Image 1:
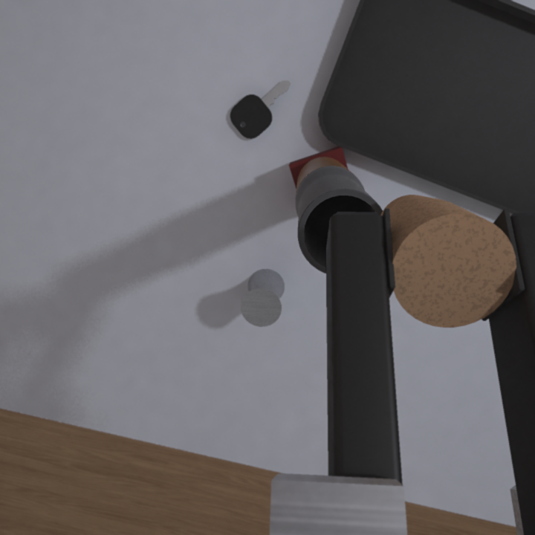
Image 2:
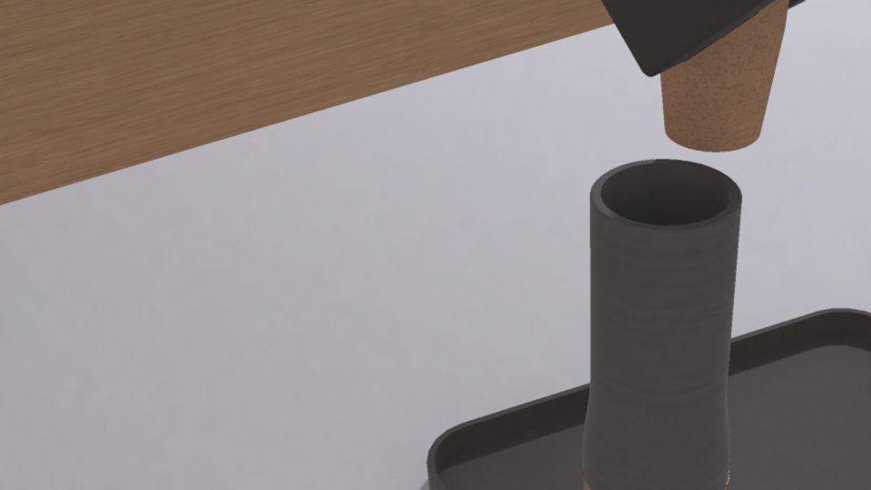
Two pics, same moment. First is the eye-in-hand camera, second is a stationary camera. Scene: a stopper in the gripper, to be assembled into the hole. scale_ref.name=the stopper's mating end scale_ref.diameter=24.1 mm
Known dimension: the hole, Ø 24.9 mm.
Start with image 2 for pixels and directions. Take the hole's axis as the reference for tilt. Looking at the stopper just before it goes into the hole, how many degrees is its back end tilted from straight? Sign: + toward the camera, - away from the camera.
+2°
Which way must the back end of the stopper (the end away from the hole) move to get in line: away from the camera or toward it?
Away from the camera
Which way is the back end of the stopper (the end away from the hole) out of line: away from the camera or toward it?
Toward it
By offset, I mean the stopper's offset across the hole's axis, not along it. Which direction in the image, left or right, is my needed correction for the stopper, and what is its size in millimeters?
Left, 8.5 mm
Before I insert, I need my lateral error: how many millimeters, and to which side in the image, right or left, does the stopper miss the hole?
8.5 mm, right
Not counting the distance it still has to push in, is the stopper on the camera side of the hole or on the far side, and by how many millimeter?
On the far side, 18.3 mm.
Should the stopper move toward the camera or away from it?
toward
